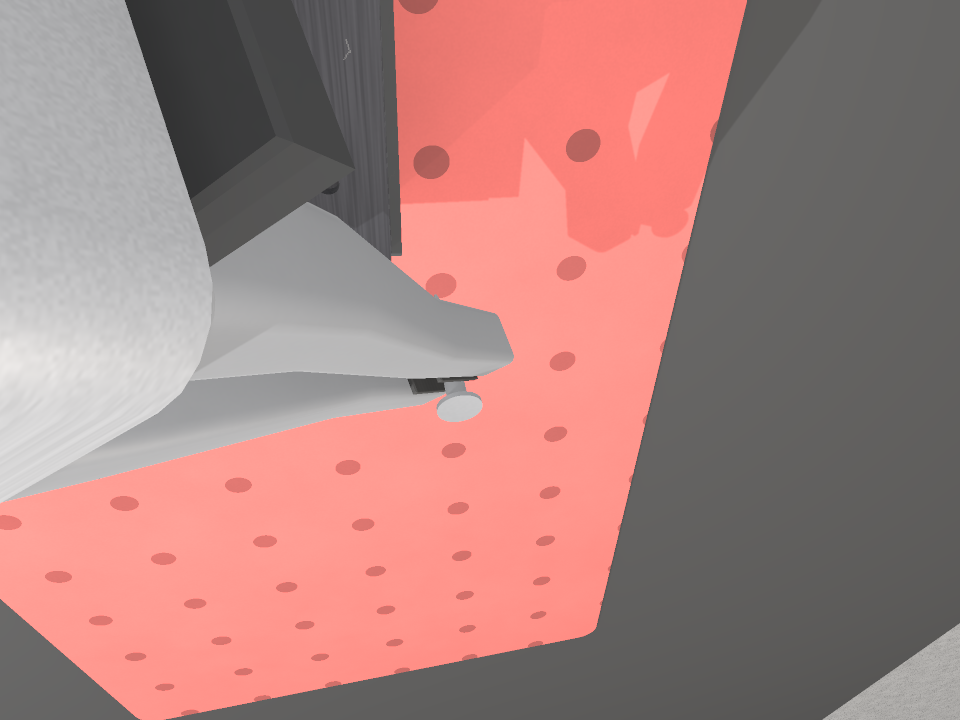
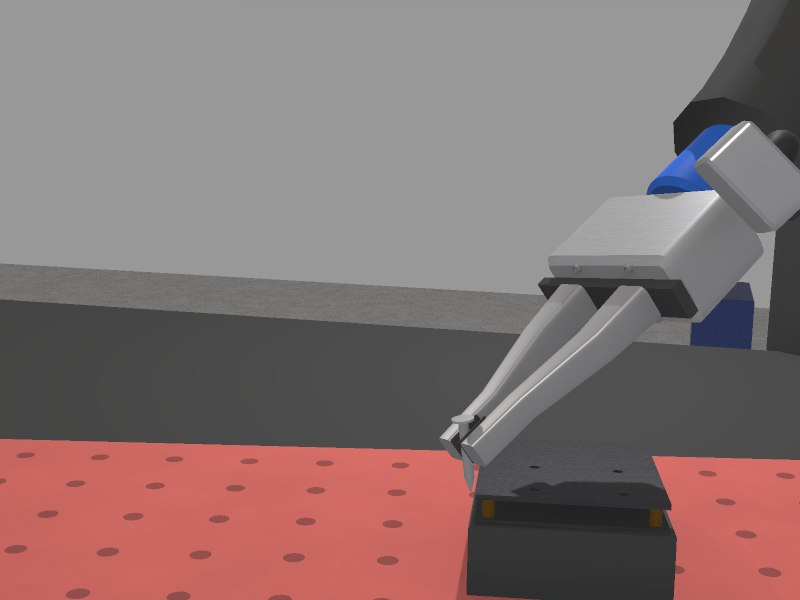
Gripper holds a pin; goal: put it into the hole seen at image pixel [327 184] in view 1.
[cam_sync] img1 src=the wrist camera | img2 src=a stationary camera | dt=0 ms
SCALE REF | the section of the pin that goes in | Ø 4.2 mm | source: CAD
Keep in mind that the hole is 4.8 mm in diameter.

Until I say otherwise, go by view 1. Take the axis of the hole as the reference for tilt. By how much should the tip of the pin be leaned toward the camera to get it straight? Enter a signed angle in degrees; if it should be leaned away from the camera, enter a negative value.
-7°
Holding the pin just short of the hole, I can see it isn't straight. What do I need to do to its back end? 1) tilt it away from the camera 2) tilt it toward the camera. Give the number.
2
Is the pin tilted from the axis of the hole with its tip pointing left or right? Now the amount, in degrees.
left, 6°
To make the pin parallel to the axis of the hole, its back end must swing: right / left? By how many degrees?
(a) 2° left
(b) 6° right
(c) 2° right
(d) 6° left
d
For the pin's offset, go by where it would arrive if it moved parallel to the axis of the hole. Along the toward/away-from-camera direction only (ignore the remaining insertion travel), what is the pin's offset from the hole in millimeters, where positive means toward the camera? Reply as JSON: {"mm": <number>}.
{"mm": -25}
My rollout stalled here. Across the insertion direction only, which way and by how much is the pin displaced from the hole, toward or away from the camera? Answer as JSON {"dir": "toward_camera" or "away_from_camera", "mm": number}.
{"dir": "away_from_camera", "mm": 25}
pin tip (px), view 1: (435, 295)
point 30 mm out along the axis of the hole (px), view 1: (316, 274)
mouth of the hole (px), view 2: (534, 489)
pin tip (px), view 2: (470, 491)
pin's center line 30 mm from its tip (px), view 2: (463, 421)
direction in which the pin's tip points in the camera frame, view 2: [0.12, 0.97, 0.20]
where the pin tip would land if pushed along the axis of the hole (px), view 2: (470, 500)
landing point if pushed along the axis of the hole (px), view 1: (434, 284)
